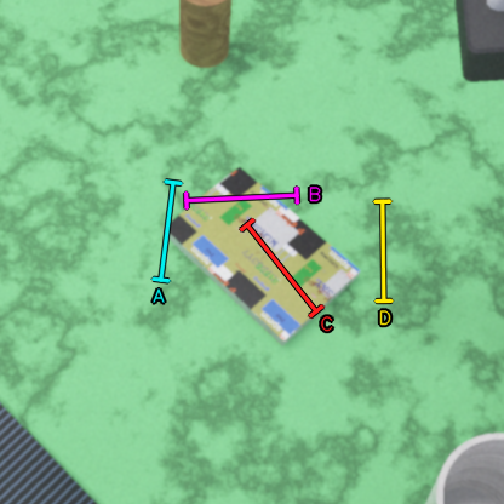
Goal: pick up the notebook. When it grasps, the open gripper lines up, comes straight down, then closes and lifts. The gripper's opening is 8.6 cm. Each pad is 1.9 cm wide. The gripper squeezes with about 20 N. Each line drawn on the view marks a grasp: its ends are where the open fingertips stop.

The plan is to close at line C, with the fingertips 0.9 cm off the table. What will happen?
A finger hits the notebook on the way in.
